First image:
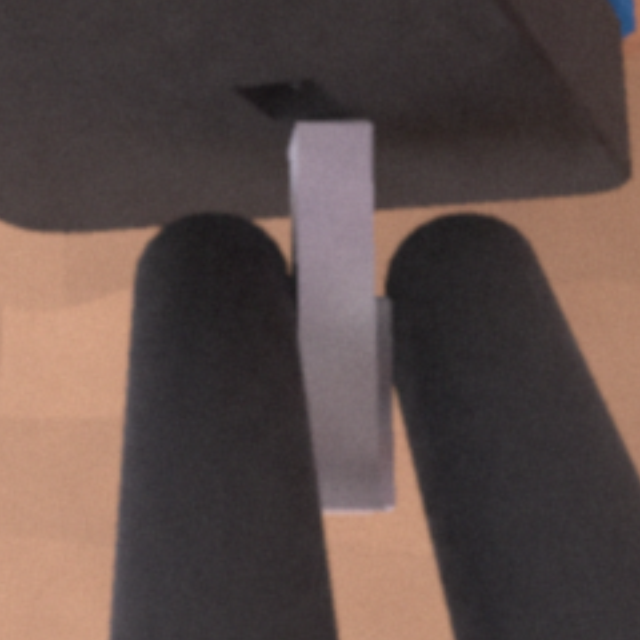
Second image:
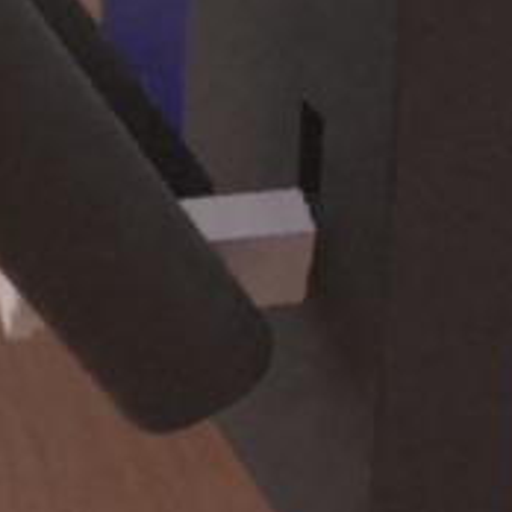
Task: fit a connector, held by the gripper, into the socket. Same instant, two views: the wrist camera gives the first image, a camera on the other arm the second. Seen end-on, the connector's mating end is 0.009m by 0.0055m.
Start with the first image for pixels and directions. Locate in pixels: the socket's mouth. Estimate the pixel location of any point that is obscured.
(291, 100)
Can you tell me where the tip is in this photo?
(329, 132)
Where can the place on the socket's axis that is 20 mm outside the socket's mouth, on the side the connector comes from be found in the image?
(295, 382)
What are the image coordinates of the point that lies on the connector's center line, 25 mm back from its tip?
(334, 472)
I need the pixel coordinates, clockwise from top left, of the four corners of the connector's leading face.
(296, 119), (371, 119), (360, 145), (289, 144)
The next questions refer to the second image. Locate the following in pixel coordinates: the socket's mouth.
(310, 157)
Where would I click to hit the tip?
(303, 245)
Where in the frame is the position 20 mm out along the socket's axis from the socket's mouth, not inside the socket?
(95, 171)
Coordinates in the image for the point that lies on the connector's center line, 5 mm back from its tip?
(250, 250)
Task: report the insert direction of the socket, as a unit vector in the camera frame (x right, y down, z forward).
[0.98, -0.05, 0.17]
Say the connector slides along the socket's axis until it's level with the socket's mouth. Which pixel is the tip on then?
(306, 244)
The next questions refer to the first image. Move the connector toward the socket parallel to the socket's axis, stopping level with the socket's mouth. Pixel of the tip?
(329, 128)
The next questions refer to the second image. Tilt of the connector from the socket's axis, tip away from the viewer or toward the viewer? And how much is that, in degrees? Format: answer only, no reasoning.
Toward, 2°
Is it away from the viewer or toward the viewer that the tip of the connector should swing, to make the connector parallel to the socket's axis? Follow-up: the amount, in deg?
Away, 2°
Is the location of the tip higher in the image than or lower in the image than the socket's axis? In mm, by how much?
Lower, 7.9 mm
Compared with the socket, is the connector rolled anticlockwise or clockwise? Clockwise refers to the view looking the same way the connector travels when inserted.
Clockwise
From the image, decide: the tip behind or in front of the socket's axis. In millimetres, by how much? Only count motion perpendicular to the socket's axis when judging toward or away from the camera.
Behind, 3.0 mm
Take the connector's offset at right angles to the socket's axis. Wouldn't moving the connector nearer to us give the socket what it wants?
Yes
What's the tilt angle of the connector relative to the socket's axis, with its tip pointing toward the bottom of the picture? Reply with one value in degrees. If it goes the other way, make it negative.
-1
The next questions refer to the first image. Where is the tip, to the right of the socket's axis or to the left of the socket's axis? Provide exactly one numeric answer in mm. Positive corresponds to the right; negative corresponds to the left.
2.7
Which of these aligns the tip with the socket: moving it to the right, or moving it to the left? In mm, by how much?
Left, 2.7 mm
